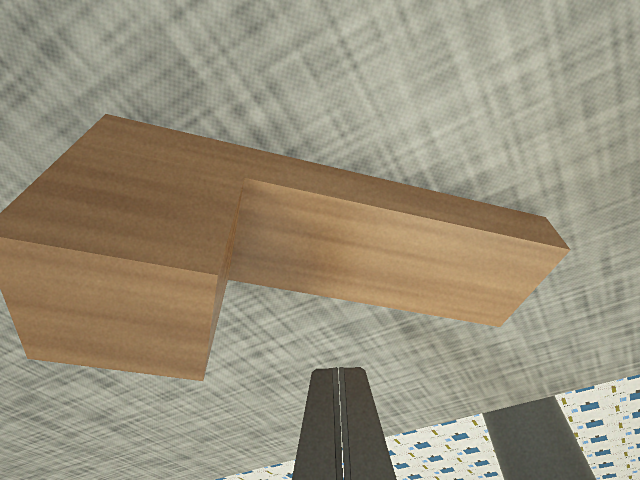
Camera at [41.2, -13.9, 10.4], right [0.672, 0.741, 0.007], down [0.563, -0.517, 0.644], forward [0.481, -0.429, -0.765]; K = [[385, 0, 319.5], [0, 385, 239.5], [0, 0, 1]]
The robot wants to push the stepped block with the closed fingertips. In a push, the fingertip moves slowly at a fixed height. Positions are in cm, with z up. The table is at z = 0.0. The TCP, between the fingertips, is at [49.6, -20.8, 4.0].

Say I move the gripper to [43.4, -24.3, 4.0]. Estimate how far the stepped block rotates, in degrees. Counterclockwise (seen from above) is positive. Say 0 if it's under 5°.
0

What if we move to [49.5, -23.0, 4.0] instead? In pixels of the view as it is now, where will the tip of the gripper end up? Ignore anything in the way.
[285, 396]

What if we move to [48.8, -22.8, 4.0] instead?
[274, 387]

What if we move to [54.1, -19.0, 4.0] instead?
[460, 406]
